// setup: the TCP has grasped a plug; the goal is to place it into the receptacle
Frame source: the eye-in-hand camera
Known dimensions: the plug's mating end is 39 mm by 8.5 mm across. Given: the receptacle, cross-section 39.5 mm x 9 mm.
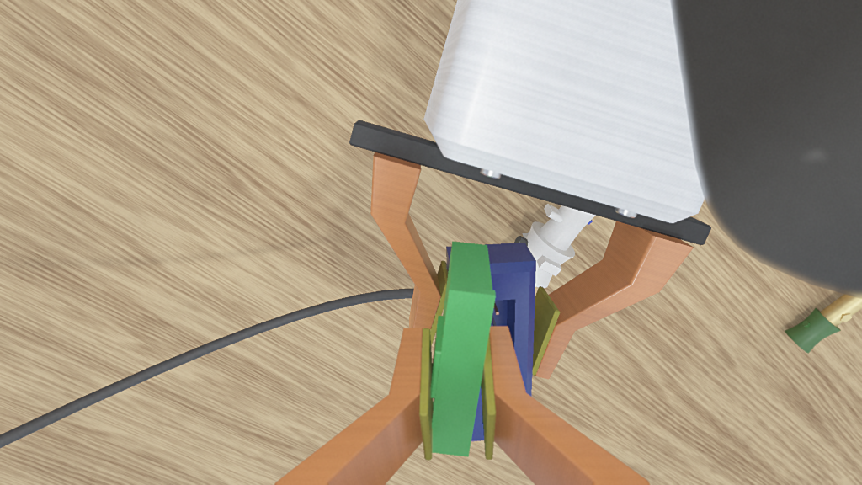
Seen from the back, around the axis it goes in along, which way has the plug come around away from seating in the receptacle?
Clockwise
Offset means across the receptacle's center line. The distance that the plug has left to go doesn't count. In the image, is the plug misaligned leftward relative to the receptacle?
Yes
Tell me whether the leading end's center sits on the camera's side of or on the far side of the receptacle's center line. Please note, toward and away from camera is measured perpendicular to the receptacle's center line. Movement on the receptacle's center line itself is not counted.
camera's side
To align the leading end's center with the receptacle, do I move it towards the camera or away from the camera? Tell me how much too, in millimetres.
21.1 mm away
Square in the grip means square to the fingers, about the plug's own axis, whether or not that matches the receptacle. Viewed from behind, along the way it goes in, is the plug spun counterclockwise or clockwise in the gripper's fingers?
clockwise
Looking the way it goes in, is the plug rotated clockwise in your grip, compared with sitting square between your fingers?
Yes
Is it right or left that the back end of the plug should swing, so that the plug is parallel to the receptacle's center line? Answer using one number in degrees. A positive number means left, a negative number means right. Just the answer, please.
-6
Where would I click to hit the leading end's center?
(459, 312)
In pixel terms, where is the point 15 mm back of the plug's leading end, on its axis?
(459, 345)
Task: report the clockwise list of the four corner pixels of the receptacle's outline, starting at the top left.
(481, 301), (515, 299), (512, 421), (482, 423)
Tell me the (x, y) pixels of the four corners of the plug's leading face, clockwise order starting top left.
(452, 240), (487, 244), (466, 377), (435, 373)
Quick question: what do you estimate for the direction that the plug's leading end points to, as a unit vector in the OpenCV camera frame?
[0.05, -0.37, 0.93]
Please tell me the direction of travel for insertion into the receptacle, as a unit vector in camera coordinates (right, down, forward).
[-0.06, -0.34, 0.94]
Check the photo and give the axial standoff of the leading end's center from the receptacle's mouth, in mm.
4.5
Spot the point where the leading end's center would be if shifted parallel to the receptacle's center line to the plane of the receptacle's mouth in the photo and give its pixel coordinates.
(458, 304)
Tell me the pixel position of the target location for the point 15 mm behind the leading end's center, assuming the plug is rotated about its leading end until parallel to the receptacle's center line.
(466, 343)
